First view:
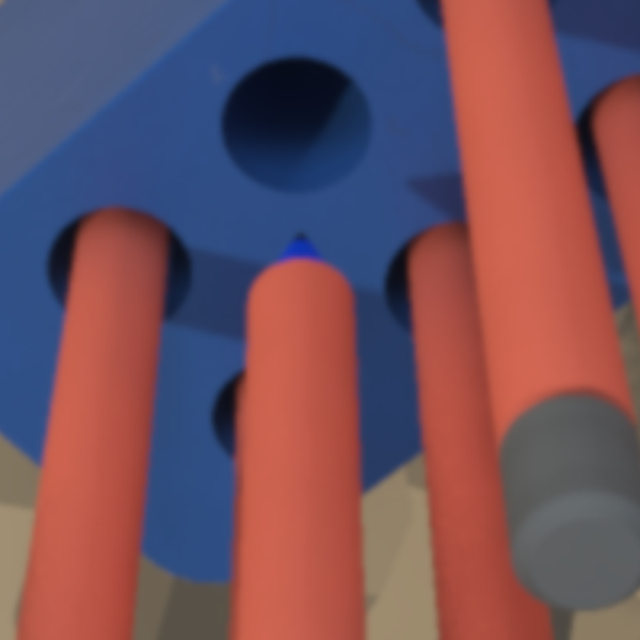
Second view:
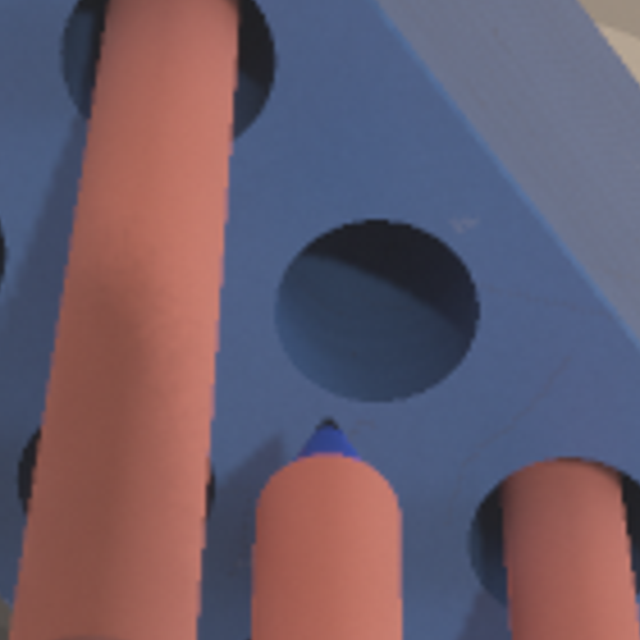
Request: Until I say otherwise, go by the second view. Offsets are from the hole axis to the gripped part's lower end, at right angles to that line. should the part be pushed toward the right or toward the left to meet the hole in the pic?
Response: toward the right
